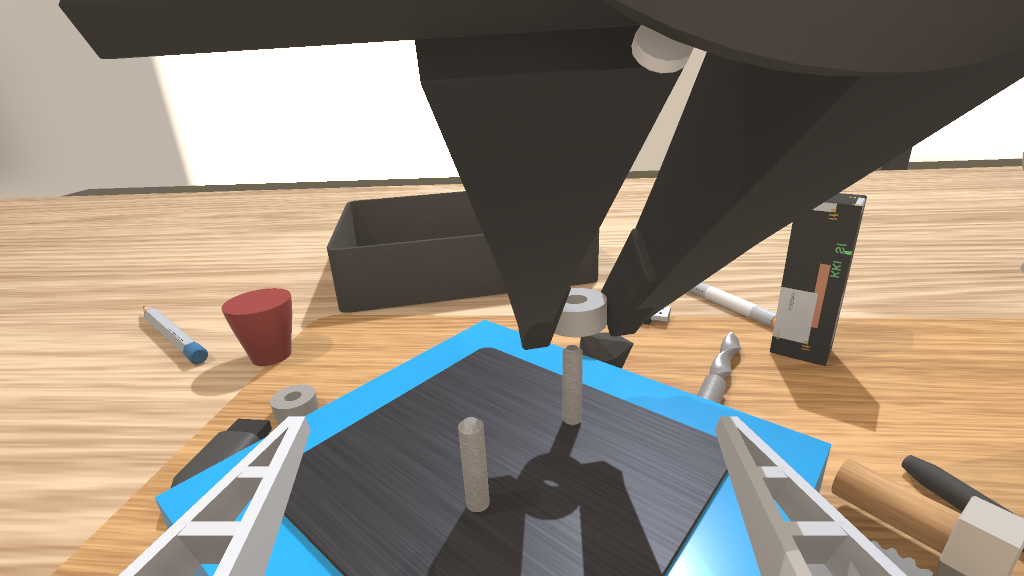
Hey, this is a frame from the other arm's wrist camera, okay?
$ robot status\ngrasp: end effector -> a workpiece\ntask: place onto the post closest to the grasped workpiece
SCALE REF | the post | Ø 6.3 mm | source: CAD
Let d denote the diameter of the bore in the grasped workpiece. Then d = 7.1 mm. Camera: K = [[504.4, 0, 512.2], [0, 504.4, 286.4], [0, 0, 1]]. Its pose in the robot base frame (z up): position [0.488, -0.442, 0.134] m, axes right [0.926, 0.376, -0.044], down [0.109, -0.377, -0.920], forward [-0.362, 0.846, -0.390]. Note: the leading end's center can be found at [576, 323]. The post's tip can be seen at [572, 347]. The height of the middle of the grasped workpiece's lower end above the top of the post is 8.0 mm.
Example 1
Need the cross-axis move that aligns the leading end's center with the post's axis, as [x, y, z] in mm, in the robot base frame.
[-0.9, -0.8, 0.0]
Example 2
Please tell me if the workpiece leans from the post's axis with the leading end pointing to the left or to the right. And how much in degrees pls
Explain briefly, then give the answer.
Leading end at [576, 323]
10 mm back along its center line: [575, 293]
If it were straight, that would be at [576, 293]
The difference has a component of 1.1 px to the left
At about 3.42 px/mm, that's 1.1 / 3.42 = 0.3 mm
Its upper end leans asin(0.3 / 10) = 2° that way, so its leading end points to the right
Answer: Right, 2°
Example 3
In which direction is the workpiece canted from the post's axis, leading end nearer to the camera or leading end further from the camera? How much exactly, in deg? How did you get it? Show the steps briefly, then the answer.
If it were straight, the workpiece would be seen about 63° from end-on
It's seen about 64° from end-on
Its upper end leans 64 - 63 = 1° further from the camera, so its leading end points nearer to the camera
Answer: Nearer, 1°
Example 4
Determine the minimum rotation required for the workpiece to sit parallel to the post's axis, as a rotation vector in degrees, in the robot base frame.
[1, 2, 0]
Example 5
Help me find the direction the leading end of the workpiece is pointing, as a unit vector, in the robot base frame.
[0.04, -0.02, -1.00]
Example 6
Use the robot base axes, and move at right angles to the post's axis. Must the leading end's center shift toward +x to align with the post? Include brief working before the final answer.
Move to the right ≈ -1.1 mm, along [0.96, 0.27, 0.00]
Move further from the camera ≈ -0.5 mm, along [-0.27, 0.96, 0.00]
x: -1.1 × 0.96 + -0.5 × -0.27 = -0.9 mm
Answer: No
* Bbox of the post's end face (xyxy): [566, 344, 578, 350]
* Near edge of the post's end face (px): [572, 350]
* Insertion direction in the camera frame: [0.04, 0.92, 0.39]
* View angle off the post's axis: 60°
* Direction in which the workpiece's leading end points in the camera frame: [0.07, 0.93, 0.36]
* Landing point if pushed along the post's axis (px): [576, 346]
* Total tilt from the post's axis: 3°
